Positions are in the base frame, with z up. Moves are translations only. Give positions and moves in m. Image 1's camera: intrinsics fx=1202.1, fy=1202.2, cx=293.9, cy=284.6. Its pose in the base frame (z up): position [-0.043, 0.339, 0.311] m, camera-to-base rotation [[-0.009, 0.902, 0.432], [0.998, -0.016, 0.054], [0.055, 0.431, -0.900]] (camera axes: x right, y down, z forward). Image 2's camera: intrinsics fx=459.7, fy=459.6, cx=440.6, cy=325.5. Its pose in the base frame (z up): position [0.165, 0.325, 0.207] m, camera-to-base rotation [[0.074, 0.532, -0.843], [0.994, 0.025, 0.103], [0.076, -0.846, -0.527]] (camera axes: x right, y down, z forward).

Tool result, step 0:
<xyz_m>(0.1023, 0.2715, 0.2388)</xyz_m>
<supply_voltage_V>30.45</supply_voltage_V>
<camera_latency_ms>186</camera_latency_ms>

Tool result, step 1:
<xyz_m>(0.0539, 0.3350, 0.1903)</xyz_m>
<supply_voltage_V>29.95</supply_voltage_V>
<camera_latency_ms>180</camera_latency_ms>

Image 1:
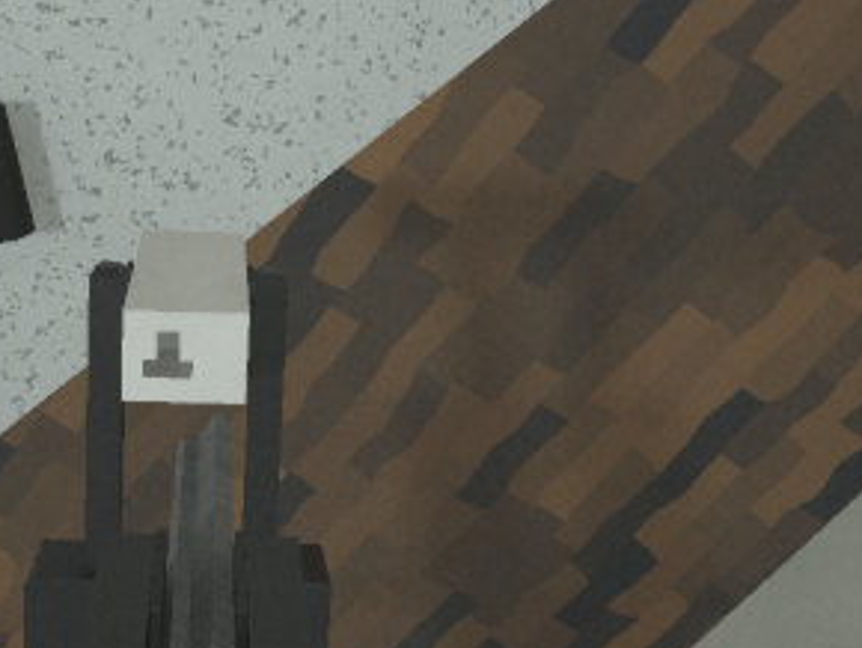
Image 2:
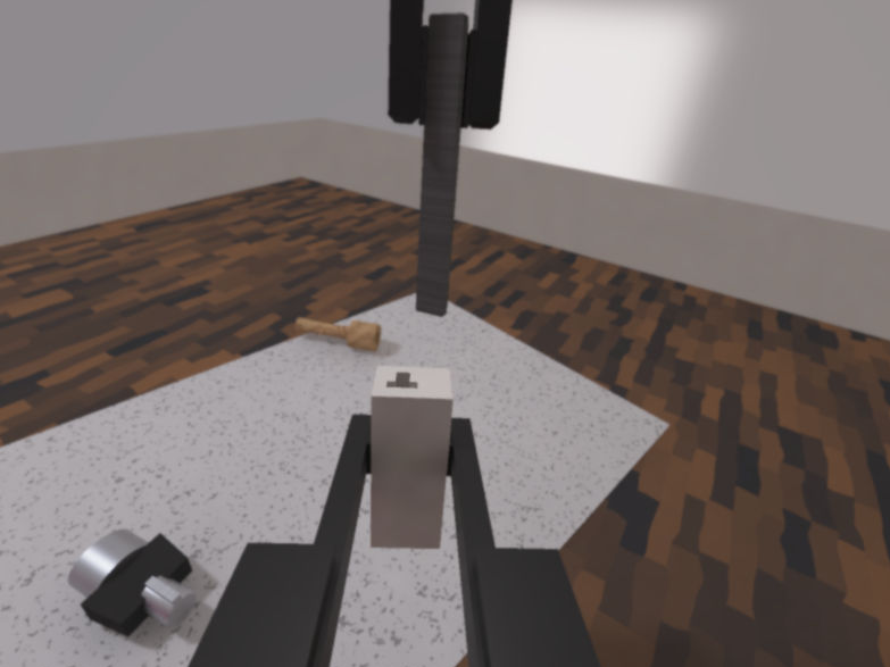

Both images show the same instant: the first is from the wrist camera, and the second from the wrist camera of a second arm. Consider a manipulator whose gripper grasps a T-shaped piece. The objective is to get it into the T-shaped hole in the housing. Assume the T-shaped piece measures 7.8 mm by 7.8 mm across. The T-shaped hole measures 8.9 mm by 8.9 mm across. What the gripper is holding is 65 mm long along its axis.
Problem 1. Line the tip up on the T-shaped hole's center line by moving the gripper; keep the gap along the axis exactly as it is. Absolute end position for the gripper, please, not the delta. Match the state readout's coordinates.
(0.0490, 0.3272, 0.1896)
